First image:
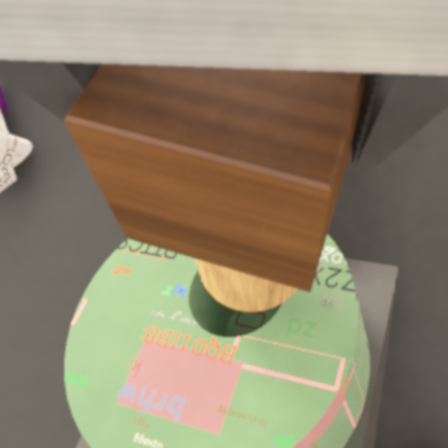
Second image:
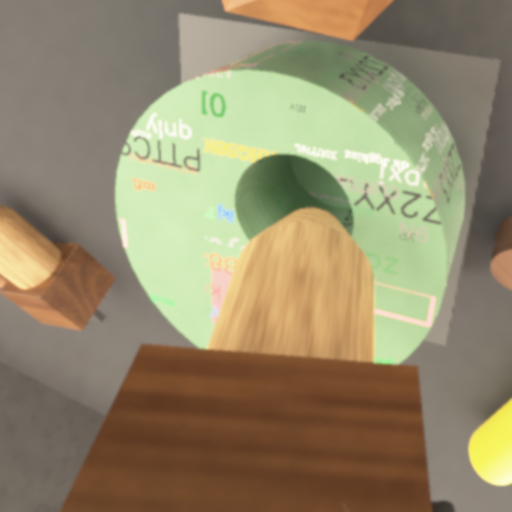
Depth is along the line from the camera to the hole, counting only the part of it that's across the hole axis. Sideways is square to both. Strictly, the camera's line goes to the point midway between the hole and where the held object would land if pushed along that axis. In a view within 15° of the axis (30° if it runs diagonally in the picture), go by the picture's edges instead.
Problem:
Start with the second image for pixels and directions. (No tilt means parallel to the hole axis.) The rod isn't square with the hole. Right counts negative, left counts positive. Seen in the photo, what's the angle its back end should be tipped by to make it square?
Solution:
15°

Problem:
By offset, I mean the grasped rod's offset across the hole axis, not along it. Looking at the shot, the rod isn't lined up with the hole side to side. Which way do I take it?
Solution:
Left

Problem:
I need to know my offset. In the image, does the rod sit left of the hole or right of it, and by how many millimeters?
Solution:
Right of it, 6 mm

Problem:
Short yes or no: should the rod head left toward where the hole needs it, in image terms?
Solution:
Yes
